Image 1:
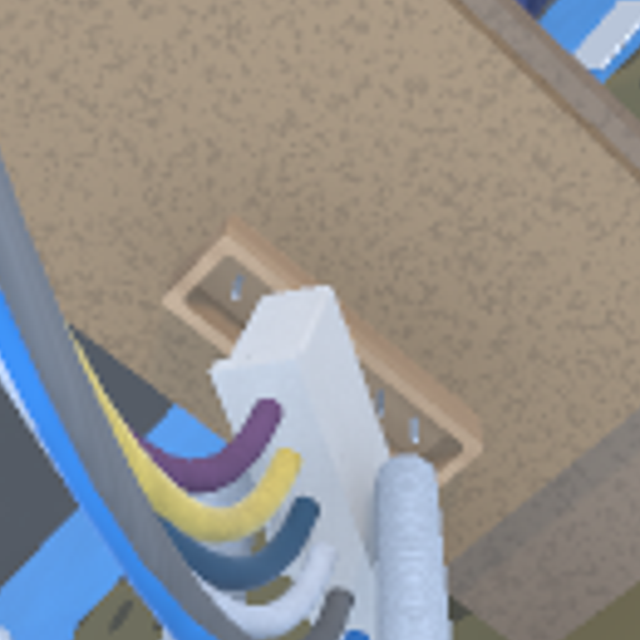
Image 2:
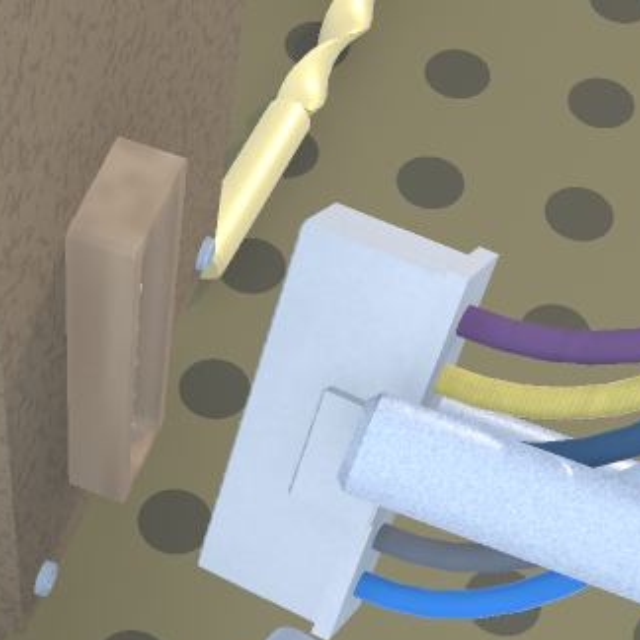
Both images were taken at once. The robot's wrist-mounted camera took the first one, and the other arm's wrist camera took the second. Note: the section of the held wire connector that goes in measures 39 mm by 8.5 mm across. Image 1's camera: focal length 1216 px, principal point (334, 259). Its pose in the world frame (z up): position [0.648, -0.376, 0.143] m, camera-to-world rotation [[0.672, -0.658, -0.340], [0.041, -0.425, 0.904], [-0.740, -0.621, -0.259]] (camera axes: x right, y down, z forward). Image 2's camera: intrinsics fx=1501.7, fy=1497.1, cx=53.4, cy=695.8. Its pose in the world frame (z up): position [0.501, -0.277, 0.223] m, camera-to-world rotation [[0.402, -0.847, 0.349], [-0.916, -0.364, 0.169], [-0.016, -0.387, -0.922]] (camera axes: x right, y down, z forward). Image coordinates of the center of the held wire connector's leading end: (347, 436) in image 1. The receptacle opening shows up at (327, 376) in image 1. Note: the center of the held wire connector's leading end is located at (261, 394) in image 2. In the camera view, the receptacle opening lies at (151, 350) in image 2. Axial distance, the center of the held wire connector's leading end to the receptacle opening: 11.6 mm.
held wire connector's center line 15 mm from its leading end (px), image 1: (318, 521)
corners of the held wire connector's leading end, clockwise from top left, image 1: (259, 295), (332, 282), (428, 564), (361, 570)
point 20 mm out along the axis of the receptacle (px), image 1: (318, 471)
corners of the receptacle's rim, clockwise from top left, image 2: (179, 181), (158, 424), (128, 486), (142, 255)
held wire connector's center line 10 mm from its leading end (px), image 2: (349, 433)
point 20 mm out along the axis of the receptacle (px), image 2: (339, 416)
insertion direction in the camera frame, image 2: [-0.92, -0.36, 0.17]
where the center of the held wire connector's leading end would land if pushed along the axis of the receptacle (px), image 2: (155, 357)
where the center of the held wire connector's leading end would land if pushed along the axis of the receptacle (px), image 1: (350, 383)
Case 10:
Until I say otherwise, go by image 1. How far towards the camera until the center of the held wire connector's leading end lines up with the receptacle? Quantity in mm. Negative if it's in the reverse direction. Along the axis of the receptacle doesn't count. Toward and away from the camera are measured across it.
0.7
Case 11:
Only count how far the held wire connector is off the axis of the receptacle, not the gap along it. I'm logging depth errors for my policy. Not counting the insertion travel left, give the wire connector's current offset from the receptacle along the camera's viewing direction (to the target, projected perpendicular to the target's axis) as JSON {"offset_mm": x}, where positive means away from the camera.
{"offset_mm": 0.7}
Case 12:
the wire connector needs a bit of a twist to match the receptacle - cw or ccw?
ccw
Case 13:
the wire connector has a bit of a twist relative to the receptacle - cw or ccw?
cw
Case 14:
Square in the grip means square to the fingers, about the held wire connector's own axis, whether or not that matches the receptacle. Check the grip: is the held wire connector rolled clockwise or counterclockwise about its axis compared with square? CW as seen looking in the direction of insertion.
counterclockwise
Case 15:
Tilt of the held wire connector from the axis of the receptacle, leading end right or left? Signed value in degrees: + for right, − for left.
10
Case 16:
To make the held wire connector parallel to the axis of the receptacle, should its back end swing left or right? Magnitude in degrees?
right, 10°
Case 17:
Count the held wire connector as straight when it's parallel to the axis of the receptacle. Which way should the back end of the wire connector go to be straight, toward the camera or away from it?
Toward the camera, by 4°.
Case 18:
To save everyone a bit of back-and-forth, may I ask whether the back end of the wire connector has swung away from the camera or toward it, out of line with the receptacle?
Away
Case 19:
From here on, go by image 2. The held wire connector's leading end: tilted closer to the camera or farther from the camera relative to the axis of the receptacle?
farther
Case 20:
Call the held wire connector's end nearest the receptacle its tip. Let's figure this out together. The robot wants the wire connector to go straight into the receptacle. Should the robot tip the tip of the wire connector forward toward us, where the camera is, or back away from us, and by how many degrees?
Forward toward us, 9 degrees.
